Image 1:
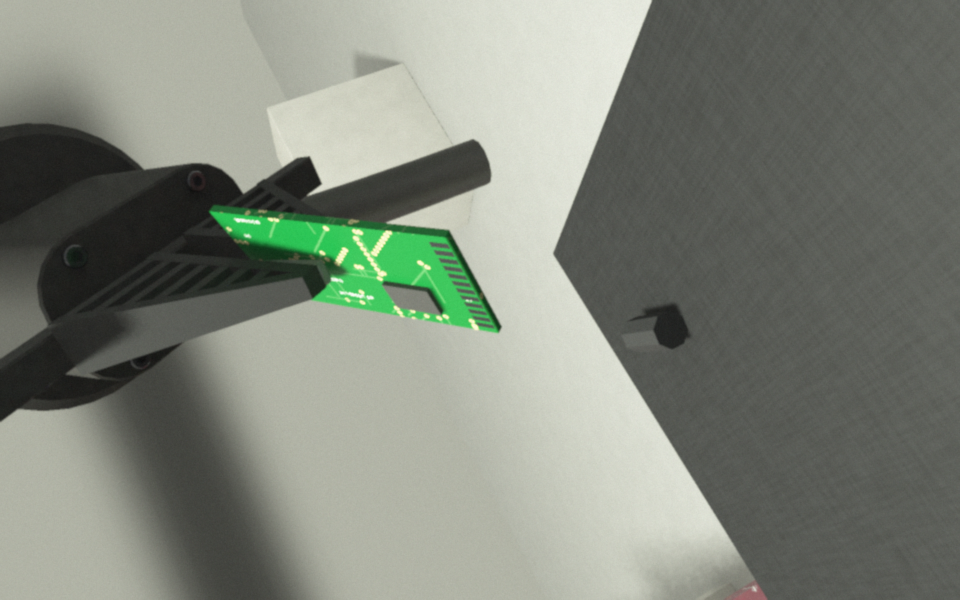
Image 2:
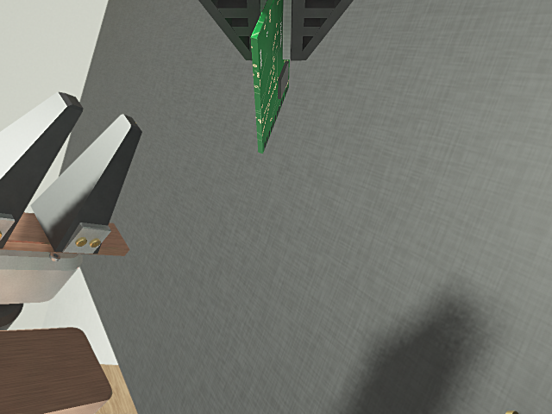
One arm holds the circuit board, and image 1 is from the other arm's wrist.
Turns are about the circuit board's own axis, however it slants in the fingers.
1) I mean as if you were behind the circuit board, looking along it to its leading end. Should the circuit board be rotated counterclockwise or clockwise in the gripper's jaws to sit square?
counterclockwise

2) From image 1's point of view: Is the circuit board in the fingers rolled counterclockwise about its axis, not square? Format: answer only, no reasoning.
yes

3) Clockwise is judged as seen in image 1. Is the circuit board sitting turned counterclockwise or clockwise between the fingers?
counterclockwise
